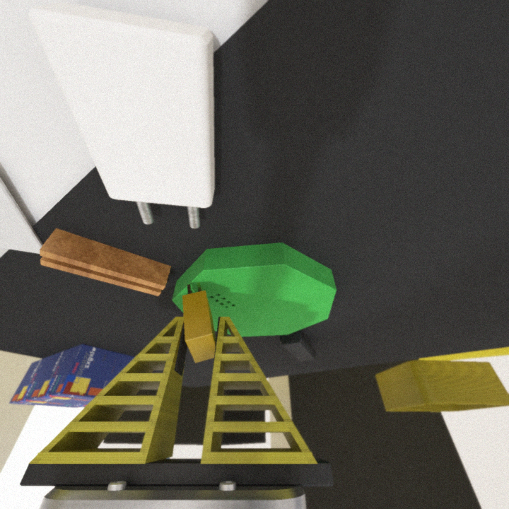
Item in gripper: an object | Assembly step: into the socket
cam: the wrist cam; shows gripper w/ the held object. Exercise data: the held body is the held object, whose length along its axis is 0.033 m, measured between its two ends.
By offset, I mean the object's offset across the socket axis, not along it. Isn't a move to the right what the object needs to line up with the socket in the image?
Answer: Yes
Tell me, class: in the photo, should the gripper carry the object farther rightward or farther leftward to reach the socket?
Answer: It should carry it farther rightward.
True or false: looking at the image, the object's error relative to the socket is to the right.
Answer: False
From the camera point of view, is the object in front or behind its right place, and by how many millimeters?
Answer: In front, 11.5 mm
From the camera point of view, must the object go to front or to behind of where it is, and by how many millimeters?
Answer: To behind, 11.5 mm
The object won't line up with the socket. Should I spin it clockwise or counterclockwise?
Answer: Spin it 29.9° counterclockwise.
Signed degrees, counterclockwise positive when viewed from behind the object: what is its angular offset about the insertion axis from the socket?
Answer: -29.9
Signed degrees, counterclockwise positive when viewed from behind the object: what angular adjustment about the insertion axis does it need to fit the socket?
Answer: +29.9
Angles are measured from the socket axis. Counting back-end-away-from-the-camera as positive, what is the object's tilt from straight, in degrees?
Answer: -12.9 degrees
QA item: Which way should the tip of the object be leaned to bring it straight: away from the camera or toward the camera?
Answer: The tip should be leaned 12.9° toward the camera.
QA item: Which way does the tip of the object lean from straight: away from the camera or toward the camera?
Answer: The tip leans 12.9° away from the camera.
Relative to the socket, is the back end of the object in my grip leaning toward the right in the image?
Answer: Yes
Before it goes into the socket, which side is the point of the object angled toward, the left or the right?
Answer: It's angled toward the left.
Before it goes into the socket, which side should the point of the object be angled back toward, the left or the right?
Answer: It should be angled back toward the right.
